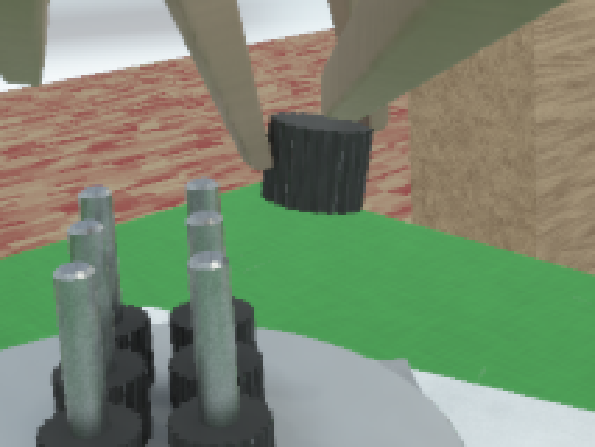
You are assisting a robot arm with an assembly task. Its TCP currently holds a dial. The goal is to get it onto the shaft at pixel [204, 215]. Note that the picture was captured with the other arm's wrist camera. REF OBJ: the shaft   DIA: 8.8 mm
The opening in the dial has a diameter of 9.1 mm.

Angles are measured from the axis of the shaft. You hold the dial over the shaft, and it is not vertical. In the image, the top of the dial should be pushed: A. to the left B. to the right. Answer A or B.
A
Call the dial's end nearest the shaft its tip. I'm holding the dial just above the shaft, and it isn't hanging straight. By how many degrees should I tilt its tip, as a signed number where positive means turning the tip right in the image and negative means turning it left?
10°
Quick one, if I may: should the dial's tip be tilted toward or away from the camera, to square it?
Away
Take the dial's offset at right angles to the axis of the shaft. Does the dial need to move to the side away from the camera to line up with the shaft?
Yes
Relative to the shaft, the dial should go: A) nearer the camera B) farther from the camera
B
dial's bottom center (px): (311, 200)
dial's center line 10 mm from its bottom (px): (317, 157)
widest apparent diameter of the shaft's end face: 28 px
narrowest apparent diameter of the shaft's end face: 9 px
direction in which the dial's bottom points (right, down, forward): [-0.11, 0.98, 0.14]
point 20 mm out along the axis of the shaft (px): (198, 132)
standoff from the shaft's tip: 5.3 mm
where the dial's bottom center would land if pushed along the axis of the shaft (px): (312, 223)
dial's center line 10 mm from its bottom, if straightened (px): (309, 157)
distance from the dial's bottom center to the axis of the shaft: 26.8 mm
